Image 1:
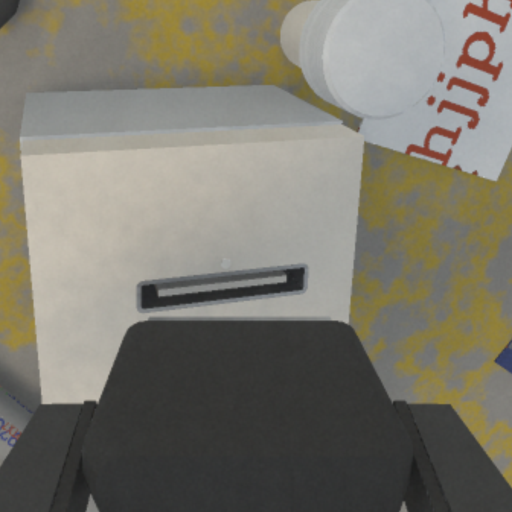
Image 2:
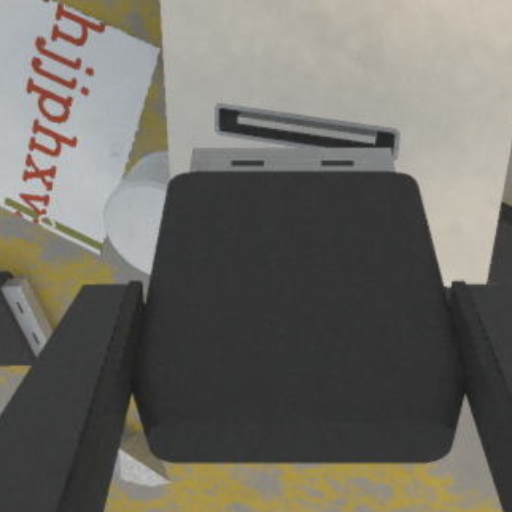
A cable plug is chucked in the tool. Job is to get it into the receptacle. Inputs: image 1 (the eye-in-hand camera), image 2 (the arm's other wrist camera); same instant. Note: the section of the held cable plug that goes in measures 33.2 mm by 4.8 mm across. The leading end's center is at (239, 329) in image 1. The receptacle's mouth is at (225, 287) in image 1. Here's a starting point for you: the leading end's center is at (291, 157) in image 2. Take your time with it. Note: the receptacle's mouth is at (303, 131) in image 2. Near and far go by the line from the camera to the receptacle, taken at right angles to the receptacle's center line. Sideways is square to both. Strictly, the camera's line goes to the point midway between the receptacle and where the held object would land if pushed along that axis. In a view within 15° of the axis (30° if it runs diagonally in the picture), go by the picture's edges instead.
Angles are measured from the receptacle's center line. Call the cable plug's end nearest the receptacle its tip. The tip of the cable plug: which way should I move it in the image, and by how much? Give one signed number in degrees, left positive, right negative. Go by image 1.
9°

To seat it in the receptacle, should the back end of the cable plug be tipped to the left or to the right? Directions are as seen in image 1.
right

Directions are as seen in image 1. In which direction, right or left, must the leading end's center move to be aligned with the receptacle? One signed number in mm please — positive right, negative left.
1.4

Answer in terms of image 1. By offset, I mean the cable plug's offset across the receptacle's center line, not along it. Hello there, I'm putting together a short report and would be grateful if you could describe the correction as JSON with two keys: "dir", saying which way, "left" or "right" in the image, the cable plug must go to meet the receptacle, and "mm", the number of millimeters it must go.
{"dir": "right", "mm": 1.4}

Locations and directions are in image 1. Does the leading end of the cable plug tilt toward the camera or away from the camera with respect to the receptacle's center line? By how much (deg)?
away, 15°

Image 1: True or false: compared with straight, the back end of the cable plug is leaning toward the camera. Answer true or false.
true

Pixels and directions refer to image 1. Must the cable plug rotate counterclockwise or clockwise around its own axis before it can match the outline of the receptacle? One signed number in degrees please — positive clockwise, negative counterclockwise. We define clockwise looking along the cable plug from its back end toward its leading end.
0

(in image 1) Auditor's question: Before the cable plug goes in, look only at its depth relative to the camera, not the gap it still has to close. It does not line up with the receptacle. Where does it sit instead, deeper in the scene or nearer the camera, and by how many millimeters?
Deeper in the scene, 1.6 mm

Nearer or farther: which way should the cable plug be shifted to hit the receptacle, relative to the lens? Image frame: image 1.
Nearer
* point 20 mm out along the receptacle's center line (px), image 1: (255, 342)
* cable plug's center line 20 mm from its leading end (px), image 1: (242, 380)
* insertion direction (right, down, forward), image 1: [-0.26, -0.30, 0.92]
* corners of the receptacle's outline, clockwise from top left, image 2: (218, 107), (395, 132), (392, 157), (219, 130)
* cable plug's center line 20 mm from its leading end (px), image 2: (294, 252)
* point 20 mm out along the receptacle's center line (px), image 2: (276, 193)
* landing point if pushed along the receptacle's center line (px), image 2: (307, 122)
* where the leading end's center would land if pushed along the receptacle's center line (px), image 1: (222, 297)

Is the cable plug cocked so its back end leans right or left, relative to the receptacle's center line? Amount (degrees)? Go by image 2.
right, 17°
